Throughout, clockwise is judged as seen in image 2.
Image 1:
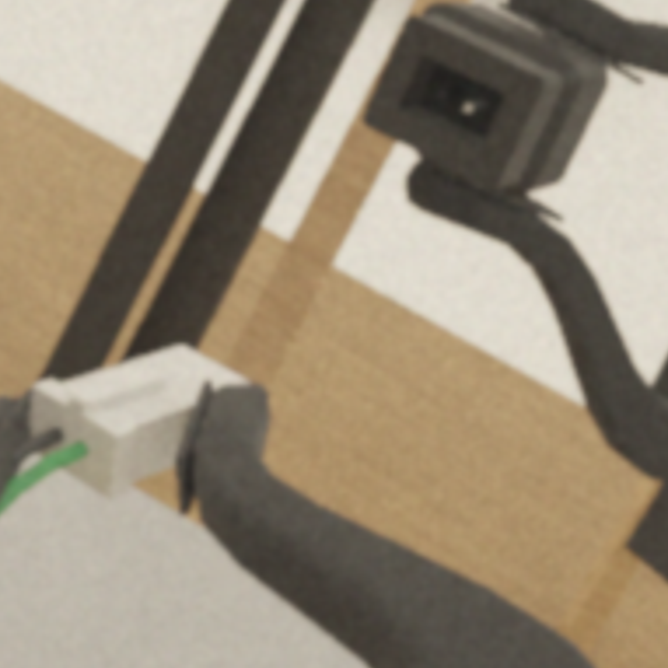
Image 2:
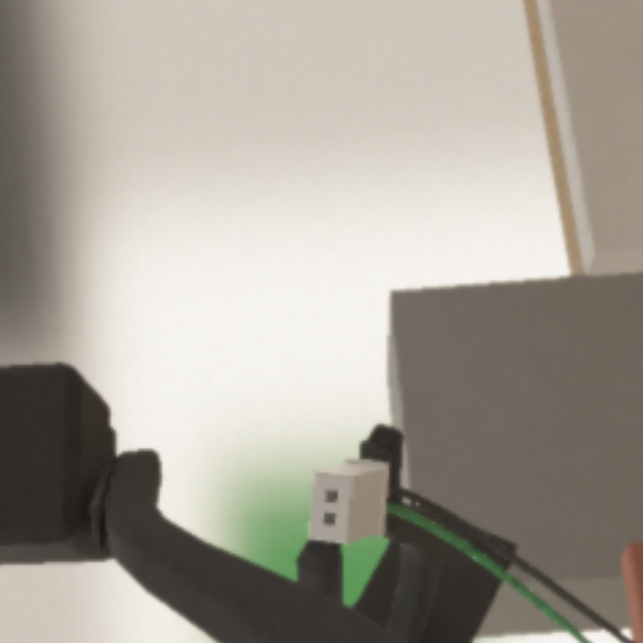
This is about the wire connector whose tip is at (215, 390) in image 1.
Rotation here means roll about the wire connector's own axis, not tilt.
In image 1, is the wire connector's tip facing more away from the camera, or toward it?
away
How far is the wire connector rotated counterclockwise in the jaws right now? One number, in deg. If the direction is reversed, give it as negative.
16.5
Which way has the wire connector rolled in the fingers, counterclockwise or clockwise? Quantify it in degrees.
counterclockwise, 16.5°
